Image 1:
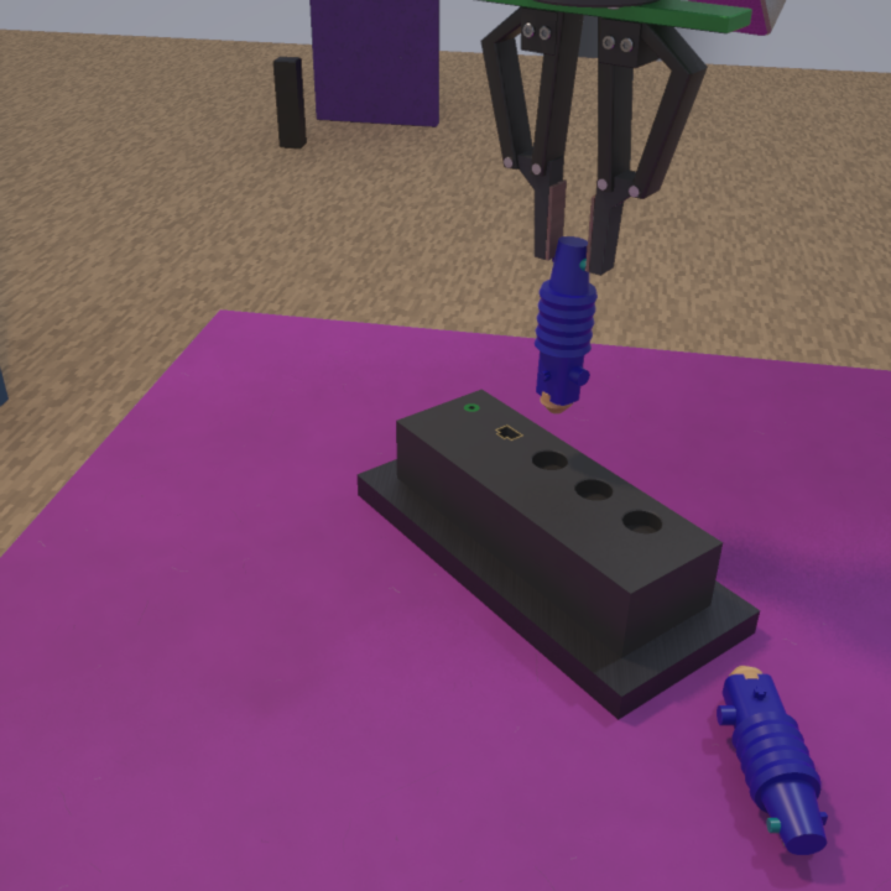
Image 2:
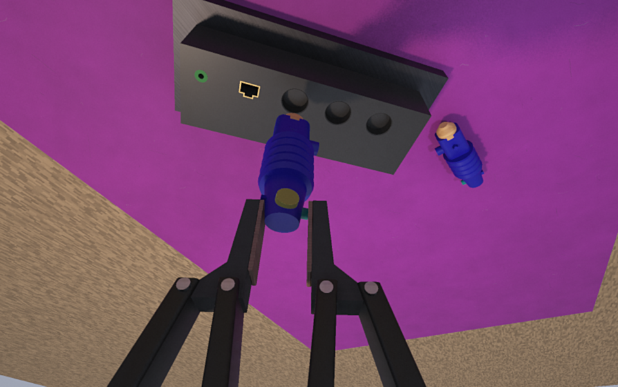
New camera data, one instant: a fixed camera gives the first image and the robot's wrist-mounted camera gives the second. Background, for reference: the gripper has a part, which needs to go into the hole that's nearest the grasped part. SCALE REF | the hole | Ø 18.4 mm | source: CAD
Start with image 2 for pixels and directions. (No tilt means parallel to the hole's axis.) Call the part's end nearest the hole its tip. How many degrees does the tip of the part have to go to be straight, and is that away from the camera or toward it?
2°, toward the camera

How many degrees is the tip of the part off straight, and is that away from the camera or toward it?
2°, away from the camera

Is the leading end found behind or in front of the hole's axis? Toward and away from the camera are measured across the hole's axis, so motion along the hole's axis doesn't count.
in front

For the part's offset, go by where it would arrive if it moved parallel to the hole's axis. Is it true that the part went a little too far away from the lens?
No
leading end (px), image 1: [555, 410]
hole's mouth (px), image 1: [549, 459]
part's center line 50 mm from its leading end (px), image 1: [565, 318]
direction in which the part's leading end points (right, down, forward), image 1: [-0.04, 0.86, 0.51]
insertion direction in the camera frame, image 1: [-0.01, 0.84, 0.54]
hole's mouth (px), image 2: [294, 101]
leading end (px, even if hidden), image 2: [292, 120]
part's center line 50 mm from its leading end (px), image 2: [287, 168]
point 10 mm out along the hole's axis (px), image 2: [294, 109]
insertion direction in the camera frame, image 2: [0.02, -0.70, 0.71]
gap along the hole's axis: 28.4 mm
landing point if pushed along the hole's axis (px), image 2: [294, 99]
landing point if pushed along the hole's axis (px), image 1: [552, 458]
